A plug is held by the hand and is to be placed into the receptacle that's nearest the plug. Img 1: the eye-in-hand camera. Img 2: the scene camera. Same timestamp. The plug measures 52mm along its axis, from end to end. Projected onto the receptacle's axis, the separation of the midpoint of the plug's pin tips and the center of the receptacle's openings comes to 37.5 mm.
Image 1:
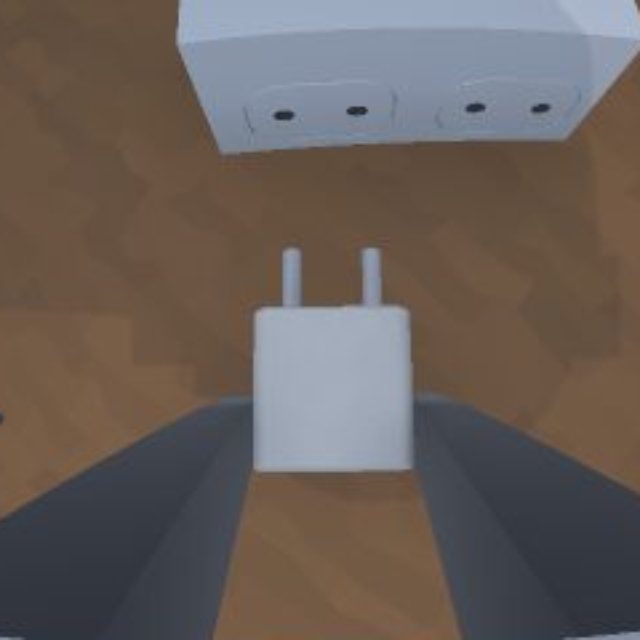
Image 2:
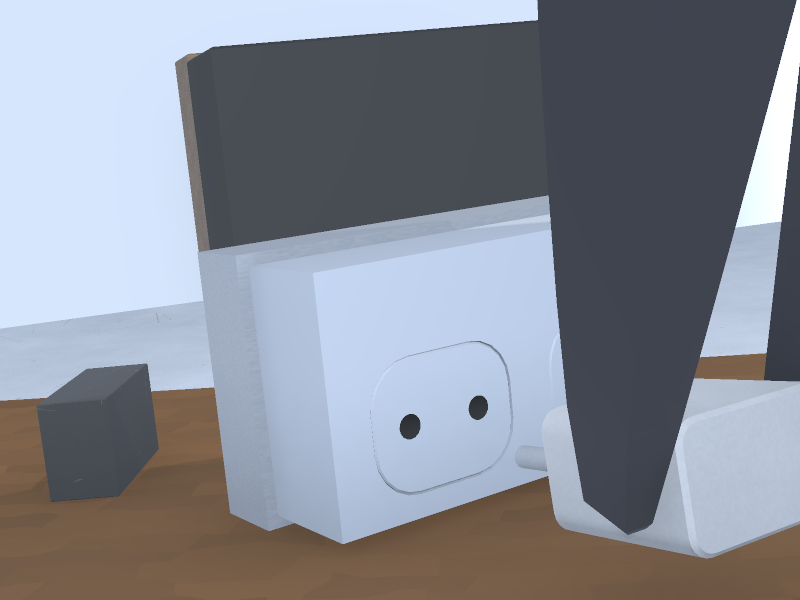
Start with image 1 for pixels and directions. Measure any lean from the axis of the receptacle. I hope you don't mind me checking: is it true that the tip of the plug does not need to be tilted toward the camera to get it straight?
No

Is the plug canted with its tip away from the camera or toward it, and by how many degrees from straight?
Tip away from the camera, 7°

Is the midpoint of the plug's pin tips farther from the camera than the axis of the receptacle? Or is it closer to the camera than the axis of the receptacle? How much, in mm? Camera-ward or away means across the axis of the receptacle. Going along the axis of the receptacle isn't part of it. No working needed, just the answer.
0.0 mm
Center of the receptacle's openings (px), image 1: (320, 113)
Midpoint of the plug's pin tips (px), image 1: (331, 250)
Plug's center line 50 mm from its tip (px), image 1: (333, 460)
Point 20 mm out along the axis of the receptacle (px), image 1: (325, 183)
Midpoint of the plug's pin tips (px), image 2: (560, 445)
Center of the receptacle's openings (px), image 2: (444, 416)
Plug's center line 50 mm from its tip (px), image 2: (753, 466)
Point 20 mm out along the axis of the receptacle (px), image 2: (502, 431)
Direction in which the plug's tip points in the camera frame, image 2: [-0.51, 0.03, 0.86]
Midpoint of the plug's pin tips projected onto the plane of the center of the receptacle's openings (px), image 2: (446, 416)
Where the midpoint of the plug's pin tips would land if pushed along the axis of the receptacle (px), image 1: (321, 113)
